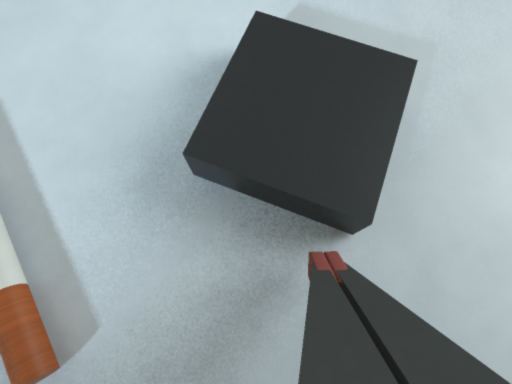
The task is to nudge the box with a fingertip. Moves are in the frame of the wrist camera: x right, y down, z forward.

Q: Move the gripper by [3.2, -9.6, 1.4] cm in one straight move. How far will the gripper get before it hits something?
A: About 1.5 cm

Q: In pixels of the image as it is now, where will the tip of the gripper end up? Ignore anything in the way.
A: [382, 61]

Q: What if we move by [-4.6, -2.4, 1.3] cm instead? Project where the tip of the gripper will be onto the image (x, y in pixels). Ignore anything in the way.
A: [222, 208]

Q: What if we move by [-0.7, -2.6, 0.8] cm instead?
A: [304, 204]
